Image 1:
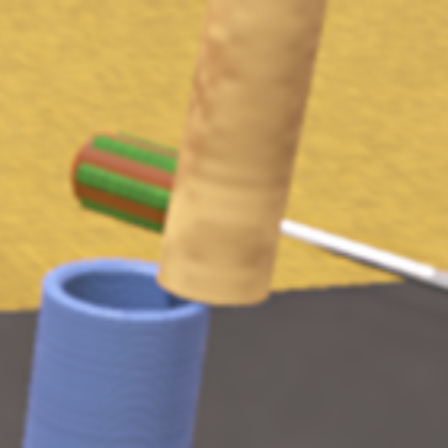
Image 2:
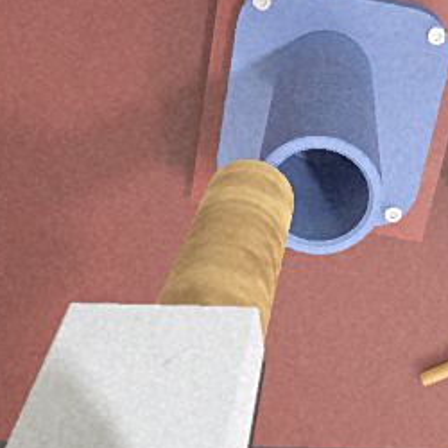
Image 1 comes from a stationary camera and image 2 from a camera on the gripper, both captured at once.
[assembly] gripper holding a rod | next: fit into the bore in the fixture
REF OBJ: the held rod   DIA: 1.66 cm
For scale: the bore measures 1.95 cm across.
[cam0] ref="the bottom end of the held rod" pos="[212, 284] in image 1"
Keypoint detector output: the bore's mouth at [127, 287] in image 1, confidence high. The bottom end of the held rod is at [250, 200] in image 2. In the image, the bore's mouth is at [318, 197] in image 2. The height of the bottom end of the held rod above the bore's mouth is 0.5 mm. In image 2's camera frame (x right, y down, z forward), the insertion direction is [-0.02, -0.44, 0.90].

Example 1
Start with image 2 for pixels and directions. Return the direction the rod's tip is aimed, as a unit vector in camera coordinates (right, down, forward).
[0.02, -0.43, 0.90]

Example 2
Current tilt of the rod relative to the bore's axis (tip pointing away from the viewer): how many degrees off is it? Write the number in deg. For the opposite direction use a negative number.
0.2

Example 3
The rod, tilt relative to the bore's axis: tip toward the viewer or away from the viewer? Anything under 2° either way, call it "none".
none

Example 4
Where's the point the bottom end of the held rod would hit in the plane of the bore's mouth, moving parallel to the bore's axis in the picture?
[250, 198]

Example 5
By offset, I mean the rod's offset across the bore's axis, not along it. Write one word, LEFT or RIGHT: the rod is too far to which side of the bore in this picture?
LEFT

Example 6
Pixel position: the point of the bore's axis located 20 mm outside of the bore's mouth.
[315, 247]

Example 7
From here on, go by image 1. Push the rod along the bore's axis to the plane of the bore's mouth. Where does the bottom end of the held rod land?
[212, 287]

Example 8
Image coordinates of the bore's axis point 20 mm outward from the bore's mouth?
[144, 158]

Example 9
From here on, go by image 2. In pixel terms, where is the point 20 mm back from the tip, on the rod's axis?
[234, 249]

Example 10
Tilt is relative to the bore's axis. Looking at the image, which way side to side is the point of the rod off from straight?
Right

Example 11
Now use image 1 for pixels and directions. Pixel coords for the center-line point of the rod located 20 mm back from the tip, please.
[237, 155]

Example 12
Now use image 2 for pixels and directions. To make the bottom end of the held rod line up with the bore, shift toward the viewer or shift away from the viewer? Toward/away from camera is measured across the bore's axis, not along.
Toward

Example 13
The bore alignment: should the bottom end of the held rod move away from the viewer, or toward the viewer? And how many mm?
2.1 mm toward
